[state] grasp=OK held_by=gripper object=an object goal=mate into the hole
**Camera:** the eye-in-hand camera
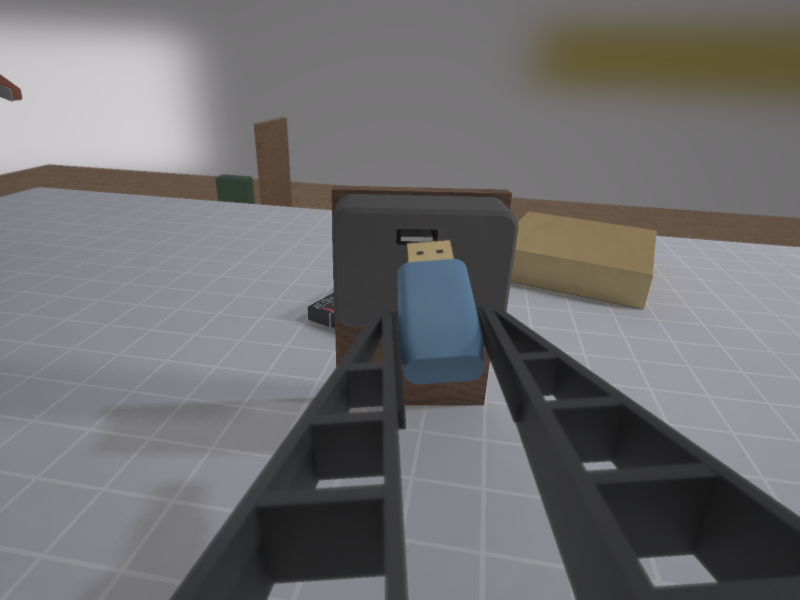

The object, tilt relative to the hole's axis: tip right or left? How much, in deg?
right, 4 degrees
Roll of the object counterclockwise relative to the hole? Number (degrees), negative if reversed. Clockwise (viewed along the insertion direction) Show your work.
Across its tip, its midline runs from [407, 250] to [450, 246]
Matched to the hole, that would run from [407, 247] to [450, 249]
So it's rolled about 7° counterclockwise
Answer: 7
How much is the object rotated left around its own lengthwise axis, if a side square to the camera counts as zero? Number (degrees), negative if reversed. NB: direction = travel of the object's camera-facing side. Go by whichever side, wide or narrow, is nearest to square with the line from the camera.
-4
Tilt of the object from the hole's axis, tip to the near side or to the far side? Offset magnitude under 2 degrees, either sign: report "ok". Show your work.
Tip at [428, 248]
30 mm back along its center line: [437, 315]
If it were straight, that would be at [441, 293]
The difference has a component of 21.3 px to the far side
At about 3.91 px/mm, that's 21.3 / 3.91 = 5.4 mm
Its back end leans asin(5.4 / 30) = 10° that way, so its tip points to the near side
Answer: near side
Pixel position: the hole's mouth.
[417, 237]
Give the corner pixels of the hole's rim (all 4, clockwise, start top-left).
[396, 228], [438, 229], [437, 245], [396, 244]
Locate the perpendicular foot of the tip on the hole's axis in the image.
[420, 251]
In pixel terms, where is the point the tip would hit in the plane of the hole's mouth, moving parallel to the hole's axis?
[424, 234]
